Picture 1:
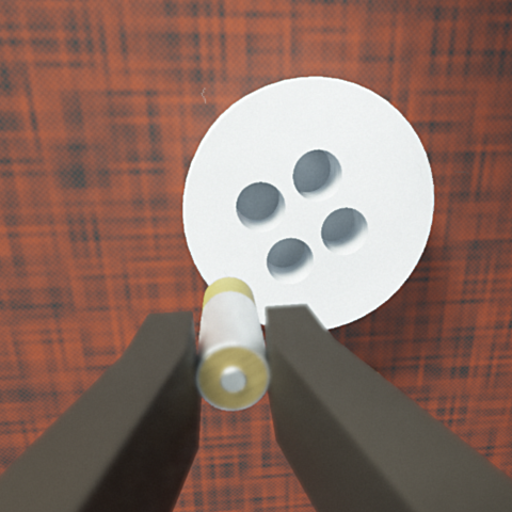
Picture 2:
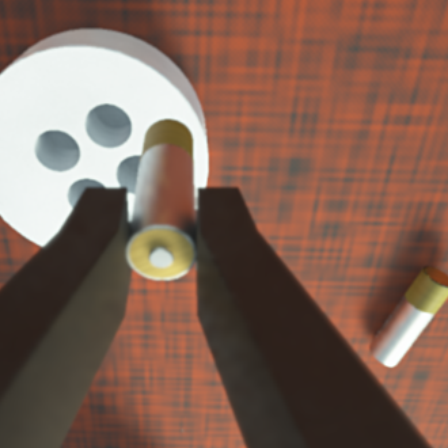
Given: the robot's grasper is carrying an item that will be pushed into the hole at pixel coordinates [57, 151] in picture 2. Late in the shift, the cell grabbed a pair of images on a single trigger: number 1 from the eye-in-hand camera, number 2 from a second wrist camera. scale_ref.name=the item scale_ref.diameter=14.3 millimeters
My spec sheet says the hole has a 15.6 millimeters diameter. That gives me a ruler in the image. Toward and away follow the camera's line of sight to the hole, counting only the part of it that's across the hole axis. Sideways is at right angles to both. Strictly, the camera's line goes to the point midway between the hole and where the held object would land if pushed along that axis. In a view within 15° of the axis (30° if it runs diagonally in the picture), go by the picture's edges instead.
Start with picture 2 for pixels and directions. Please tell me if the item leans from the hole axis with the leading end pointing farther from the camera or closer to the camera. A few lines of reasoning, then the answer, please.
If it were straight, the item would be seen about 23° from end-on
It's seen about 27° from end-on
Its tail end leans 27 - 23 = 4° farther from the camera, so its leading end points closer to the camera
Answer: Closer
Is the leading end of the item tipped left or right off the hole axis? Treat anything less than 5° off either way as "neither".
neither
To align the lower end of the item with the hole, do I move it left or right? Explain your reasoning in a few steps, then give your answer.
Leading end at (168, 140), hole at (57, 151)
Gap along the axis ≈ 21.3 mm
Pushed straight in, it lands at (170, 114)
Its miss has a component of 96.0 px right
Scale that way ≈ 3.11 px/mm
Offset = 96.0 / 3.11 = 30.9 mm
Answer: Left
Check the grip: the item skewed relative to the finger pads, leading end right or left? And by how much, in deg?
0°
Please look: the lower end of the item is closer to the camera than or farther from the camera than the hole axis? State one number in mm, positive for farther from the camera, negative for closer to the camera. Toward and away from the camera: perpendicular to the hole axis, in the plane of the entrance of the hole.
-25.9
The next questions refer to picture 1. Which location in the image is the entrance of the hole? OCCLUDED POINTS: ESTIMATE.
(344, 231)
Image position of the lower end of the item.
(229, 300)
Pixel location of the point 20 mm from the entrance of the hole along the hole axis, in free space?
(361, 247)
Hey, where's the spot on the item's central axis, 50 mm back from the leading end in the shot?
(233, 378)
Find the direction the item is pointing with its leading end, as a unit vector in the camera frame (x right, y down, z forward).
[-0.11, -0.31, 0.95]
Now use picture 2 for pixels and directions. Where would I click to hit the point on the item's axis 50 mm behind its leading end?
(161, 254)
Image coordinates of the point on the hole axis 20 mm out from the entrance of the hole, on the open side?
(42, 179)
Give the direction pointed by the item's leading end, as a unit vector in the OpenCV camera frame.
[0.00, -0.57, 0.82]
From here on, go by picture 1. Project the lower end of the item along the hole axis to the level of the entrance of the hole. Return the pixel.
(227, 277)
